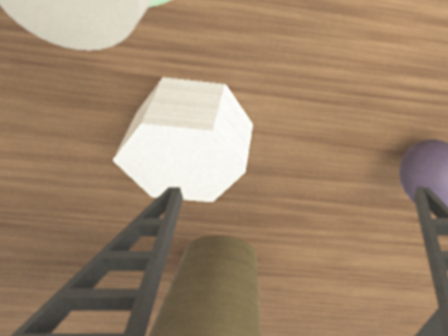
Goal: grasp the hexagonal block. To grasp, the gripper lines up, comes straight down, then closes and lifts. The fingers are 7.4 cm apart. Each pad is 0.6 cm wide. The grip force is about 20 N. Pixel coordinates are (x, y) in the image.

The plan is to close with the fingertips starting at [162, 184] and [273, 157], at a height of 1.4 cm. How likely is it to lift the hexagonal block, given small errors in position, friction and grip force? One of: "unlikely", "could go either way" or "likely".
unlikely
